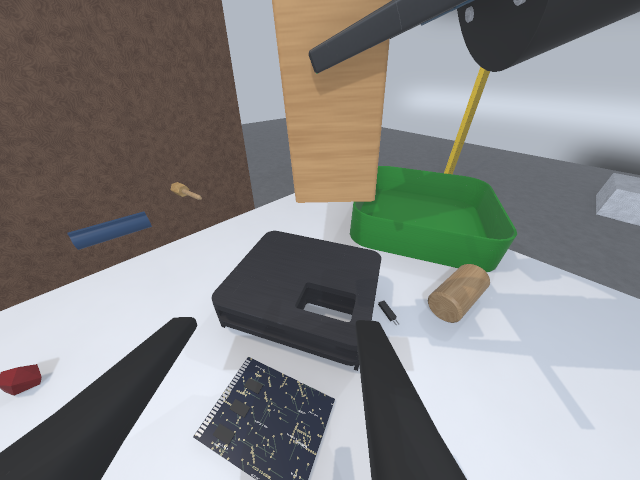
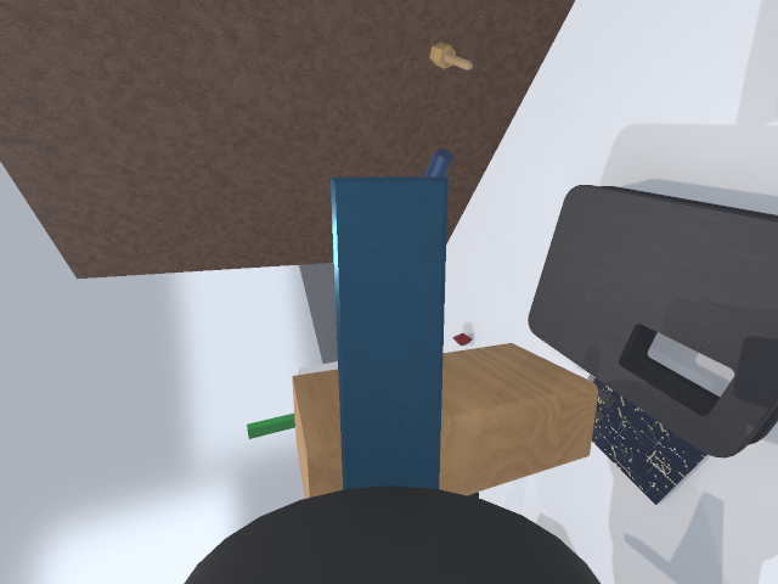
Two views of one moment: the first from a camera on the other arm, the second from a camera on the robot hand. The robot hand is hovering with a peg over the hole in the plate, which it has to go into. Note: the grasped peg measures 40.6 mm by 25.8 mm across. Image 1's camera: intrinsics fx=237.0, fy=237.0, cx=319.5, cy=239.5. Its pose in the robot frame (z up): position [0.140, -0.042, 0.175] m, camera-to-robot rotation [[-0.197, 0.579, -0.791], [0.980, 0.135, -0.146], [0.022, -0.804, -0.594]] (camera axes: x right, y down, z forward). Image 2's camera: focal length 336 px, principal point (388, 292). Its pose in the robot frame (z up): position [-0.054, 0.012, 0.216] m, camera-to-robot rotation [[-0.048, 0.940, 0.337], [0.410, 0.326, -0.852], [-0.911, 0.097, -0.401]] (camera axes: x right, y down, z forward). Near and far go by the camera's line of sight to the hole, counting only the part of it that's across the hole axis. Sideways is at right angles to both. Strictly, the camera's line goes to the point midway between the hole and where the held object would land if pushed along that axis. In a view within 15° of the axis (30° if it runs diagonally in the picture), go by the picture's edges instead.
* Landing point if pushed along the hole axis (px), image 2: (674, 353)
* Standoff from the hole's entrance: 83.5 mm
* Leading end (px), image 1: (334, 191)

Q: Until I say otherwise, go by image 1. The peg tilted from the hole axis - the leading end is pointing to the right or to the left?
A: Right

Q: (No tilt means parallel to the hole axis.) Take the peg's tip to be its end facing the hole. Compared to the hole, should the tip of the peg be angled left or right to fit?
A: Left.
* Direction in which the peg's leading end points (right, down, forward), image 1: [0.05, 0.81, 0.58]
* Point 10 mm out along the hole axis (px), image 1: (327, 291)
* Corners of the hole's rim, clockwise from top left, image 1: (306, 281), (357, 294), (350, 322), (293, 307)
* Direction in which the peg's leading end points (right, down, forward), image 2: [0.94, -0.07, 0.34]

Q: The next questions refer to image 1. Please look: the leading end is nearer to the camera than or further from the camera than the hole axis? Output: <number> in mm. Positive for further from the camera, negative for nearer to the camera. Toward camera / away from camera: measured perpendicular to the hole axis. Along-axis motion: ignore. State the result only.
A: 7.1

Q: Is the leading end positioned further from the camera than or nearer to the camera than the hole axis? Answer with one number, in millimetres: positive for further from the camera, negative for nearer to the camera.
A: 7.1

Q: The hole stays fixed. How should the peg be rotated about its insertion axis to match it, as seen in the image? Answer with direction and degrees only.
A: clockwise 15 degrees

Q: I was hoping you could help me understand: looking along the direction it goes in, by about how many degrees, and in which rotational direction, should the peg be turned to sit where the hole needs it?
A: 15° clockwise
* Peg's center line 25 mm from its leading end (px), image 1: (334, 143)
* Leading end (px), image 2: (543, 392)
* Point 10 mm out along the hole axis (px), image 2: (656, 371)
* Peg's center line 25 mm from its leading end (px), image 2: (485, 405)
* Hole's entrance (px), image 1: (326, 300)
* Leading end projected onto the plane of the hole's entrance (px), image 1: (328, 293)
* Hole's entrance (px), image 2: (668, 367)
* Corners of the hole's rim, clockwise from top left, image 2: (636, 321), (737, 371), (705, 419), (617, 363)

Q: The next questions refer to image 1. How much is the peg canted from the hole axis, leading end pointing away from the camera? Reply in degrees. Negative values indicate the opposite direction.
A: -1

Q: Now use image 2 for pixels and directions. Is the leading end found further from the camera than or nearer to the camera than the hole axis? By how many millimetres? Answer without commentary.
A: 5.4 mm nearer
